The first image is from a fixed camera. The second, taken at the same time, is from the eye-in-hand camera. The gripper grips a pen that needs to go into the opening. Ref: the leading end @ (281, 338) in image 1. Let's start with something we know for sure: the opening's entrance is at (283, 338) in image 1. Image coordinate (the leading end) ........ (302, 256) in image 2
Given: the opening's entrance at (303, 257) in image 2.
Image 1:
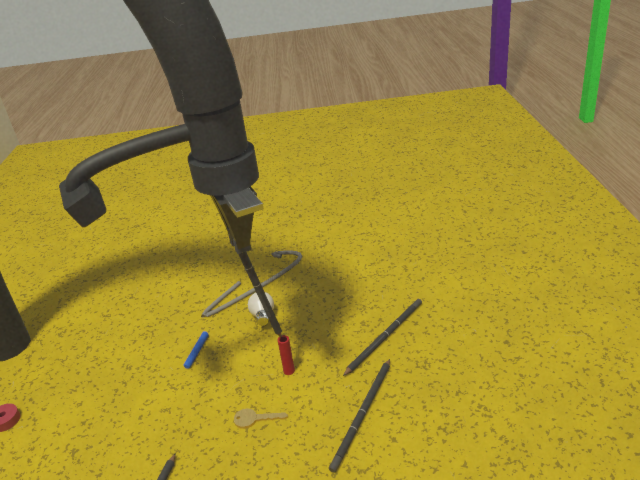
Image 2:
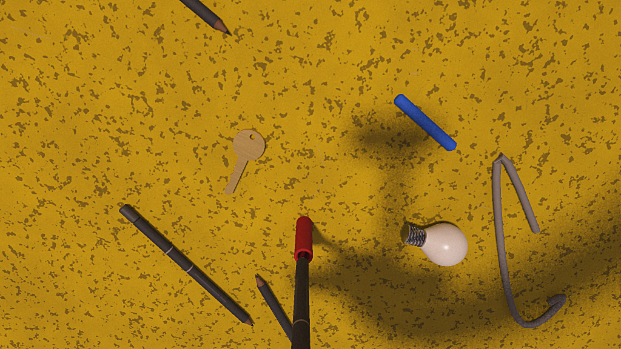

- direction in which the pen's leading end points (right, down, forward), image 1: [0.27, 0.77, 0.58]
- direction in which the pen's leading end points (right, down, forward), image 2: [-0.01, -0.18, 0.98]
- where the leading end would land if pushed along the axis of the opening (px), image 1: (281, 339)
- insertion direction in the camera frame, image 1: [0.11, 0.84, 0.54]
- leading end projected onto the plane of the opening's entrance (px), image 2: (302, 254)
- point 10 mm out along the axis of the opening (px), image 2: (303, 265)
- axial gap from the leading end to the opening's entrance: 2.5 mm
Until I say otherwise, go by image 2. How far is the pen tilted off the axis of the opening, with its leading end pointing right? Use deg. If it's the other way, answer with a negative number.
0
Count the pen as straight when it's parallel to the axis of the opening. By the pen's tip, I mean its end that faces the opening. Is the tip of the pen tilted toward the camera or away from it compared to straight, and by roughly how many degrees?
Away from the camera, 11°
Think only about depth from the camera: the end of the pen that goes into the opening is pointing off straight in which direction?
Away from the camera
